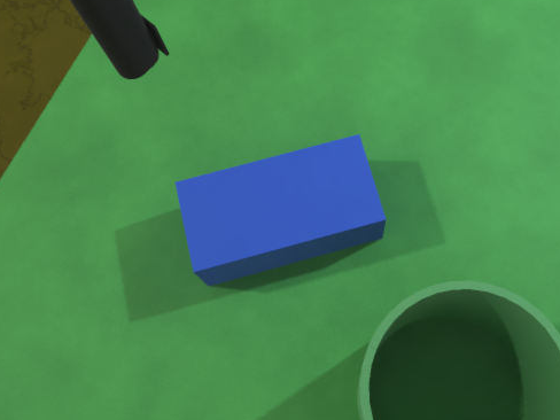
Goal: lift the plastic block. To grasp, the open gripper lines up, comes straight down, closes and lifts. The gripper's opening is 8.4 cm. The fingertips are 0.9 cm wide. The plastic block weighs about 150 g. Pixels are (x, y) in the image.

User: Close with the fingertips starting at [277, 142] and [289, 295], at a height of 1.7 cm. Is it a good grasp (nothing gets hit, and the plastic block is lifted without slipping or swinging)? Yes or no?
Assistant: Yes
